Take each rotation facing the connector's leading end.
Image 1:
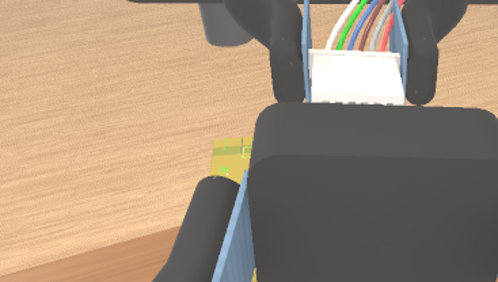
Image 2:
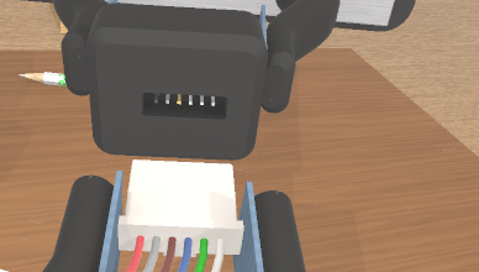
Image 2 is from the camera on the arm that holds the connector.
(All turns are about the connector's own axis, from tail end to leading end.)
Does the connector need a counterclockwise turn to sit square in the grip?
yes
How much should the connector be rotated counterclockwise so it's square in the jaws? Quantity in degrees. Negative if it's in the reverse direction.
3
